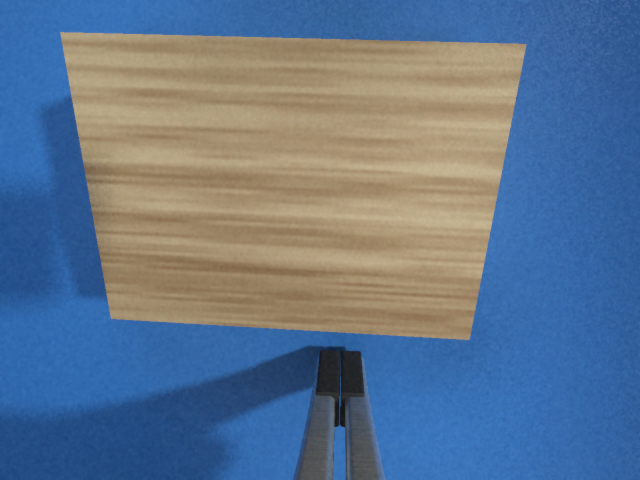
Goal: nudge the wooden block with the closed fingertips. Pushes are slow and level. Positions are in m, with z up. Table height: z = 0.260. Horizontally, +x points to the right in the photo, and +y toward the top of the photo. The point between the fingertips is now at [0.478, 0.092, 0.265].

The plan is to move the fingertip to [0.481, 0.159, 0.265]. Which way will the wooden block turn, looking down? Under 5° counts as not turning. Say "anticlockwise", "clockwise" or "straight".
anticlockwise
